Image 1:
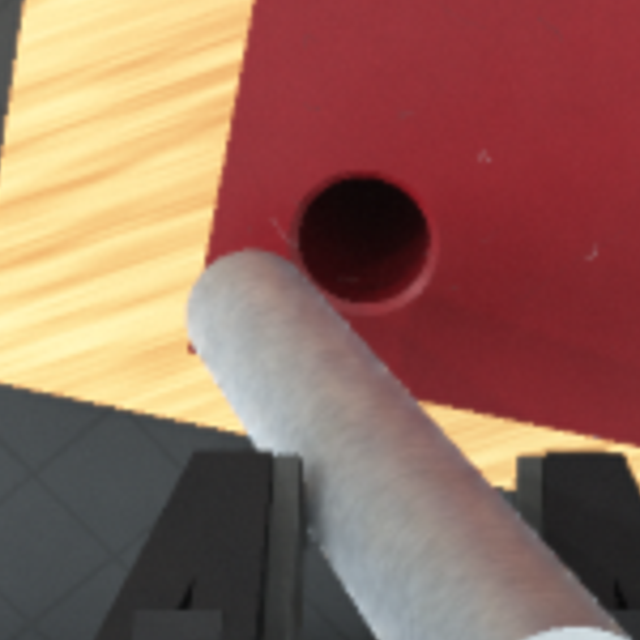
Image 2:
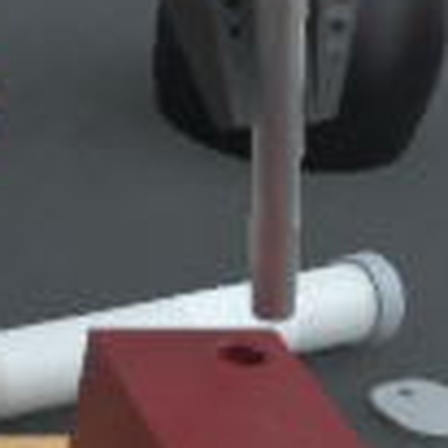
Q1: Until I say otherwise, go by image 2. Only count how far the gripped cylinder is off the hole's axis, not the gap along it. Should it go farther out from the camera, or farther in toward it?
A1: Farther in toward the camera, 7 mm.
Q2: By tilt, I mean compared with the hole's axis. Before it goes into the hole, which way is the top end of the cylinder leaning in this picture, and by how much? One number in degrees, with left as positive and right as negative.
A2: 8.5°
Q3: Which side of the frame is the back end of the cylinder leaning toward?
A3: Left
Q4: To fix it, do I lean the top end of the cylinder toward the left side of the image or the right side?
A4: Right side
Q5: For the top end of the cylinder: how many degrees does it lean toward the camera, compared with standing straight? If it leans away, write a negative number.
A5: +13.3°
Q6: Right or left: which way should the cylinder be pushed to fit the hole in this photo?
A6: It should be pushed to the left.
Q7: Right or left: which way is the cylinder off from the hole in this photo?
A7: It's off to the right.
